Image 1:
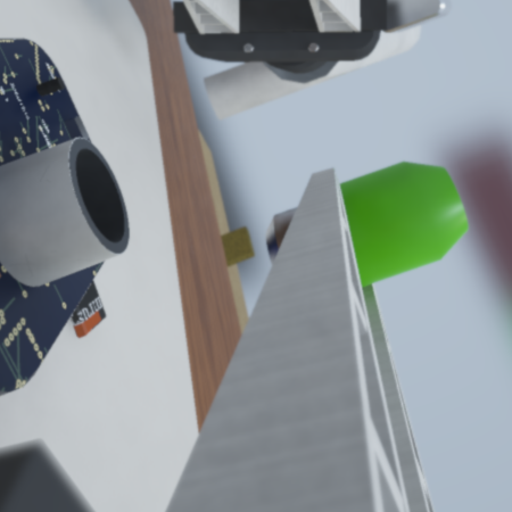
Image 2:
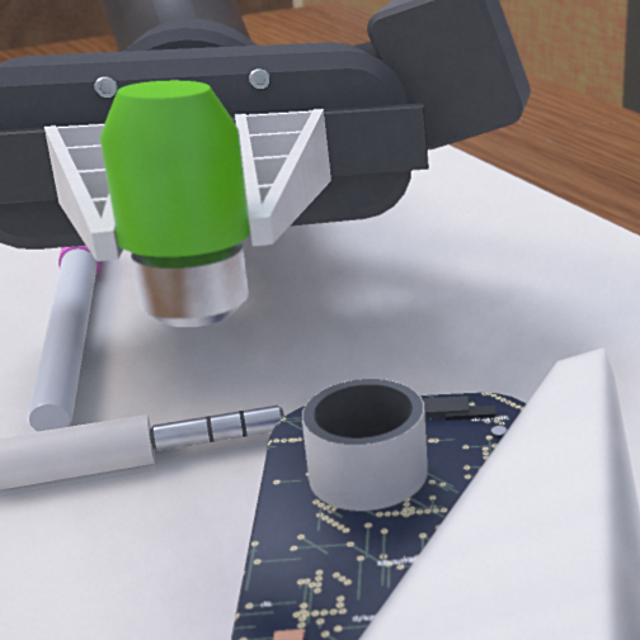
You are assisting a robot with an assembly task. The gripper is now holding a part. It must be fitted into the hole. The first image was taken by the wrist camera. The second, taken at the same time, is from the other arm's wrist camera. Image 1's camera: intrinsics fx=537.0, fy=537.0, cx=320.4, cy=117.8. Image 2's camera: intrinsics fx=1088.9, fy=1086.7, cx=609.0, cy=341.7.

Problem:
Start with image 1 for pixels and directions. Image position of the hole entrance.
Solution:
(101, 195)
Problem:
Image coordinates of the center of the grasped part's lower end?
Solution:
(276, 260)
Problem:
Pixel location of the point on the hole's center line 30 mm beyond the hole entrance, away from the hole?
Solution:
(255, 137)
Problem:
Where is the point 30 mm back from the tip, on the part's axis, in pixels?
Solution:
(415, 211)
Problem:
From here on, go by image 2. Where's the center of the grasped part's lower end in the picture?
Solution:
(196, 312)
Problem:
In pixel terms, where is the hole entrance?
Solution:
(363, 410)
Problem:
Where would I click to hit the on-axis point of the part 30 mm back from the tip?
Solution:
(171, 140)
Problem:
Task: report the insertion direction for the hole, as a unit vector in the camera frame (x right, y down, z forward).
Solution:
[-0.04, 0.86, 0.50]
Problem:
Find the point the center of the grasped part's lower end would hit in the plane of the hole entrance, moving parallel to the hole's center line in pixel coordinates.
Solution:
(216, 430)
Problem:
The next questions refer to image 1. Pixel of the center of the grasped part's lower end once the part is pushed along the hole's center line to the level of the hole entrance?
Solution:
(160, 305)
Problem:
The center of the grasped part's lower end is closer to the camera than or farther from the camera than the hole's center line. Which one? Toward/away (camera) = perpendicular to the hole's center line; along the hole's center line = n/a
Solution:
Farther
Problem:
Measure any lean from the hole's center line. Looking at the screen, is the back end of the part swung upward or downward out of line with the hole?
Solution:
downward
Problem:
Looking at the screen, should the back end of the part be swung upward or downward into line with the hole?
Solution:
upward
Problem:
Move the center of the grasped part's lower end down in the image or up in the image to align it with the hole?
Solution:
Up
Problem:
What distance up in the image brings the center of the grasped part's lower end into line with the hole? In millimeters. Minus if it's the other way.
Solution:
23.7
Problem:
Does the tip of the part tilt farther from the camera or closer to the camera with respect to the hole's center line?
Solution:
Farther
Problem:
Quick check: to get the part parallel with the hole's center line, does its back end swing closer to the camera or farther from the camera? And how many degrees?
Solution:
Farther, 6 deg
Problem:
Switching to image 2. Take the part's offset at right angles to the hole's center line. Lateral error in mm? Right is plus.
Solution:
-26.5 mm
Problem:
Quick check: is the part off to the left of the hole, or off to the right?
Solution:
It's off to the left.
